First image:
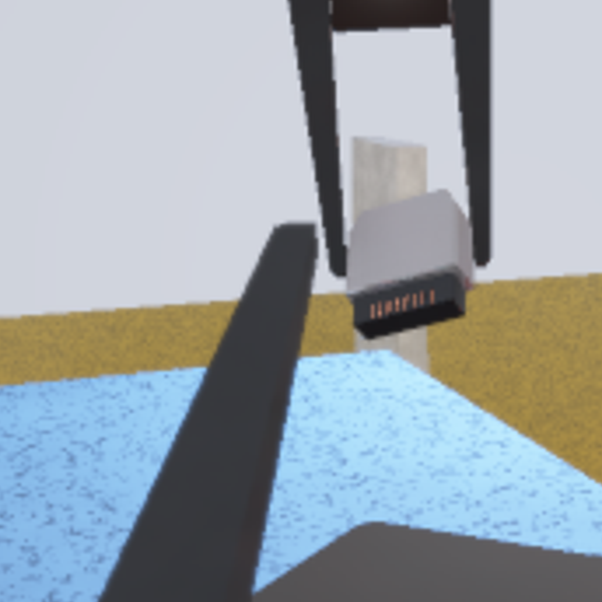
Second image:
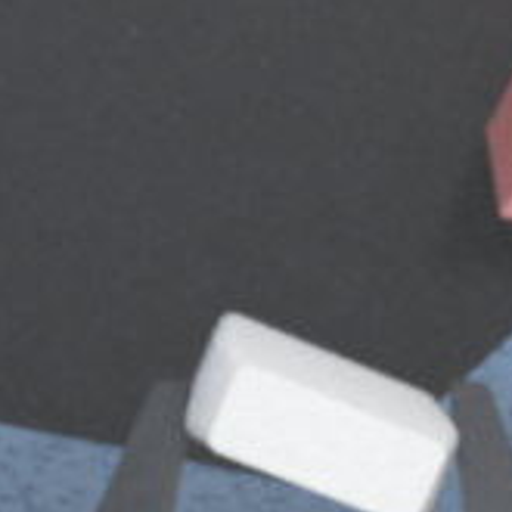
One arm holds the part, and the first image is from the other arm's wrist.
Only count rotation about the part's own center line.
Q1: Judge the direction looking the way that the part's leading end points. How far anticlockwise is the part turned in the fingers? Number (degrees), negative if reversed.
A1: -24
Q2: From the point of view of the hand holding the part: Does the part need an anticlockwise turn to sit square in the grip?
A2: Yes
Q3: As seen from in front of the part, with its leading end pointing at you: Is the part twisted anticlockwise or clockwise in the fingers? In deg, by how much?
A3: 24° anticlockwise
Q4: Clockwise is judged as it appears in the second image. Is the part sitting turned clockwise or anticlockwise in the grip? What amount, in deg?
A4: 24° clockwise
